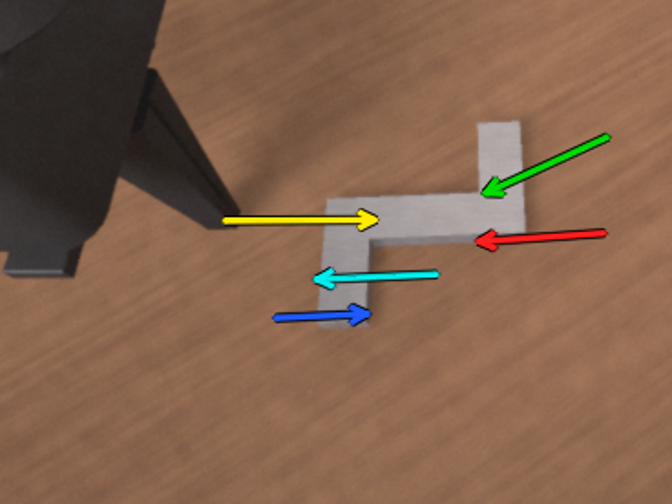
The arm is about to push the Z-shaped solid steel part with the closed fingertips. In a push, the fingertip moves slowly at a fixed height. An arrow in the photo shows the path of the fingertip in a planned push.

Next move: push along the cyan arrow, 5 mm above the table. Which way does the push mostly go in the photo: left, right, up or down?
left

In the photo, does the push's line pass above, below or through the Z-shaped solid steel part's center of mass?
Below it

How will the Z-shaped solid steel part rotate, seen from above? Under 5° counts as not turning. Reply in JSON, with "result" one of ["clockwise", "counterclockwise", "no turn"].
{"result": "clockwise"}
